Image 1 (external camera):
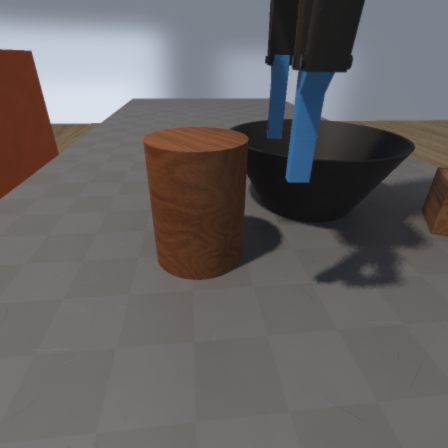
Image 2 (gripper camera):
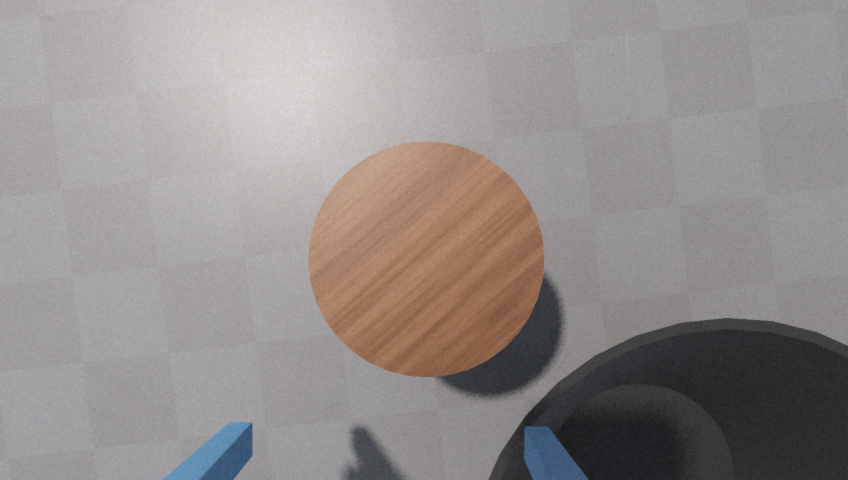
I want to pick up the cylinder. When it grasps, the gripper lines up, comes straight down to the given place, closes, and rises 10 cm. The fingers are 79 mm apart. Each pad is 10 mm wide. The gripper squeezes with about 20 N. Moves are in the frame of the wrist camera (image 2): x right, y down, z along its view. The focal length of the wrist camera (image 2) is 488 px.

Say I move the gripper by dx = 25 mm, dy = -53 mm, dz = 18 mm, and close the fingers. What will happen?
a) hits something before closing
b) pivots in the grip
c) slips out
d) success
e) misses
a

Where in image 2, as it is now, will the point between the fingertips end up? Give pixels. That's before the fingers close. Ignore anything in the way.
(469, 257)

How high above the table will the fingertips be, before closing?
62 mm

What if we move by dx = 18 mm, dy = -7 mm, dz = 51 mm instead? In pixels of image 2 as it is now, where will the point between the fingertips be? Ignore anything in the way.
(442, 371)

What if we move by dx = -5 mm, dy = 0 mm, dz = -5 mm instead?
(368, 449)
